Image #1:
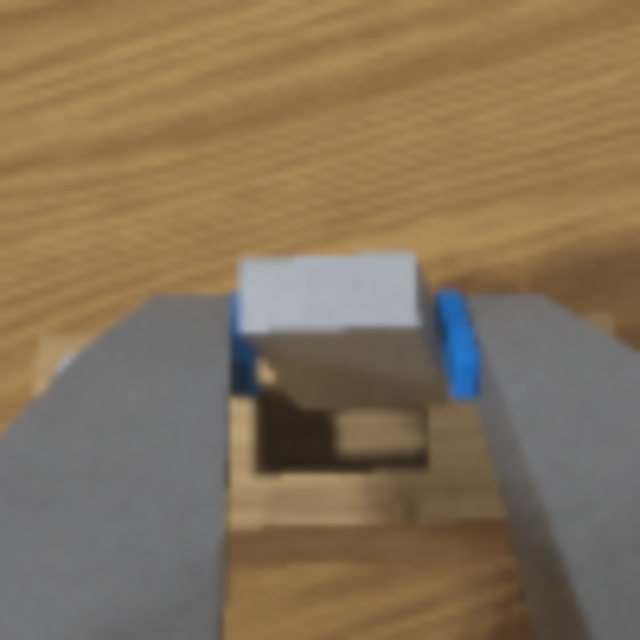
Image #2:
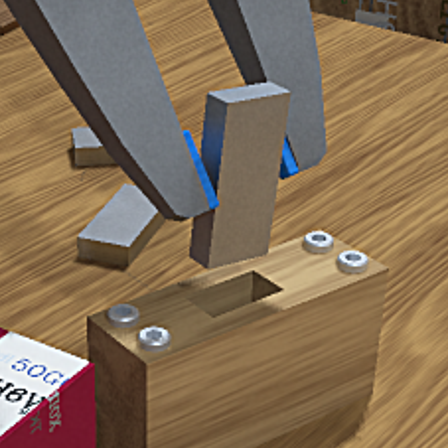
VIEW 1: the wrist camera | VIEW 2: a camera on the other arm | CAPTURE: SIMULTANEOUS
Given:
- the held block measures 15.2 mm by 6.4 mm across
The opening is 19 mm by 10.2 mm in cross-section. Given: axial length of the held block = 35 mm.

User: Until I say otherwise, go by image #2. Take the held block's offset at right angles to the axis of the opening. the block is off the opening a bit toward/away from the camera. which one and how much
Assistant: toward, 4.6 mm
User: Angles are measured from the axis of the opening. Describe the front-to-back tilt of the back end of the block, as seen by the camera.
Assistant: Leaning away from the camera
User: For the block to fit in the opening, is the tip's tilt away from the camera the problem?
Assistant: No
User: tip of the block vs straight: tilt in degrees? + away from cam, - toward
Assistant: -4°
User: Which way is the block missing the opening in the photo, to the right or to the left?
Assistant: It's missing it to the left.
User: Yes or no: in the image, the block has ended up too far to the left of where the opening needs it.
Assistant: Yes
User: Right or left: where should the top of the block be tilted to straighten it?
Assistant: left
